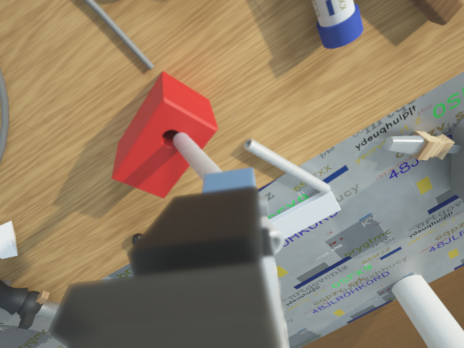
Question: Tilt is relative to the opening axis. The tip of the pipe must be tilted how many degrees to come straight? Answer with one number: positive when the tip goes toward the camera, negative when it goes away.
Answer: +11°
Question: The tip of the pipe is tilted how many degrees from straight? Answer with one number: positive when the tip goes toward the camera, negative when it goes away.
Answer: -11°
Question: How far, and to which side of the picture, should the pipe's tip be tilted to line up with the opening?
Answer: 14° to the right
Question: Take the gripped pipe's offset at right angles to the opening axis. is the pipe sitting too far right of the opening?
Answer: yes
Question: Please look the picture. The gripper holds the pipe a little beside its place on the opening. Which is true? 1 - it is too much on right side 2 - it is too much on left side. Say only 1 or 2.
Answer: 1
